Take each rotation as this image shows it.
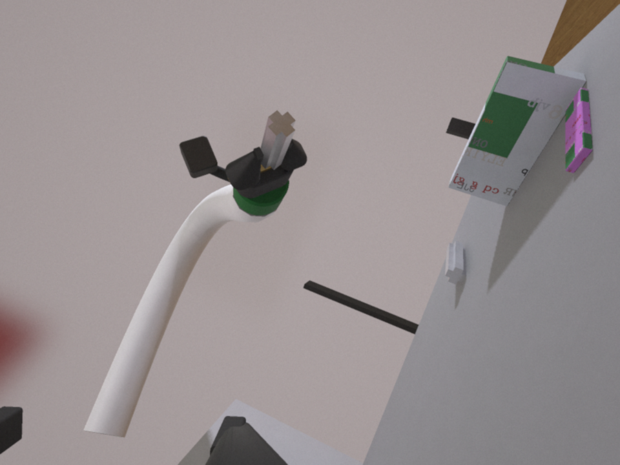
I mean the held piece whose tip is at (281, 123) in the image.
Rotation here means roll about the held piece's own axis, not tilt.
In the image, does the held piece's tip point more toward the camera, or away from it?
toward

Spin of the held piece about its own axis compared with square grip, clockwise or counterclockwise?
counterclockwise

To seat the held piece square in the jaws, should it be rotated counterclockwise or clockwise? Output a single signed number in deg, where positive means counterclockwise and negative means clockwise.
-17
